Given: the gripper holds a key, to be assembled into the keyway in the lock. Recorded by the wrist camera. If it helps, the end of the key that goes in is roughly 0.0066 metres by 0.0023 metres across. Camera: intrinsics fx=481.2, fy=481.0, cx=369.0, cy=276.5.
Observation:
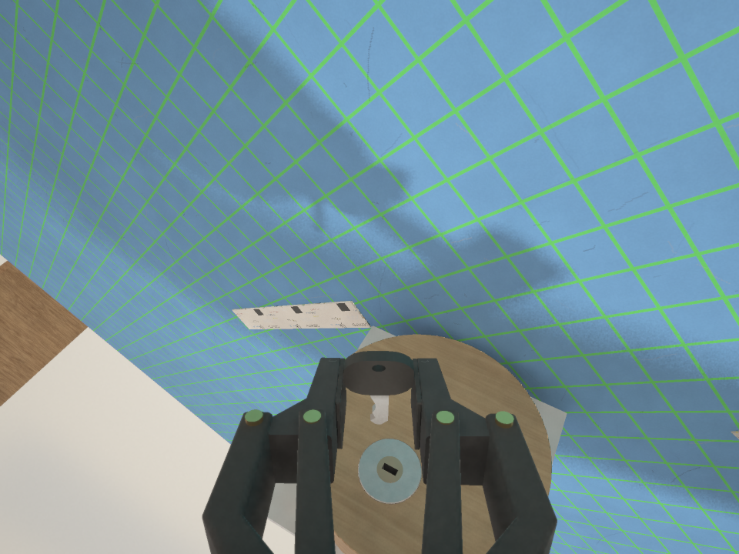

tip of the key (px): (378, 421)
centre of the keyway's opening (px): (389, 469)
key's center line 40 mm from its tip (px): (378, 362)
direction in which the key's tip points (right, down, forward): [0.01, 0.65, 0.76]
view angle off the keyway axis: 18°
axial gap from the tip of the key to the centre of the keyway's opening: 70.3 mm
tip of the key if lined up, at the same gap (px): (397, 404)
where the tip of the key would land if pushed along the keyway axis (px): (375, 482)
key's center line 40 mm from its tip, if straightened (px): (381, 364)
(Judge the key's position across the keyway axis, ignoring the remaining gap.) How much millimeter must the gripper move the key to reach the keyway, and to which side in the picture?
6.2 mm to the right
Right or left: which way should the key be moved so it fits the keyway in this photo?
right
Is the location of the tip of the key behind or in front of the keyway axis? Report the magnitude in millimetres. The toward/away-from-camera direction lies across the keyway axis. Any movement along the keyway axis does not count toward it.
in front, 6.9 mm
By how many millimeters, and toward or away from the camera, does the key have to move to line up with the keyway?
6.9 mm away from the camera.
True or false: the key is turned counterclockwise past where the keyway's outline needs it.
True
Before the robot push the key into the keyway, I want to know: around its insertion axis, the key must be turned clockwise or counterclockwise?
Clockwise
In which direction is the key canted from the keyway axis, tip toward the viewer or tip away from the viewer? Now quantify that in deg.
toward, 1°
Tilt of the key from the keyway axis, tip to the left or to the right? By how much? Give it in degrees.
right, 1°
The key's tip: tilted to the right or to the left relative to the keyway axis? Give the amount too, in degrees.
right, 1°
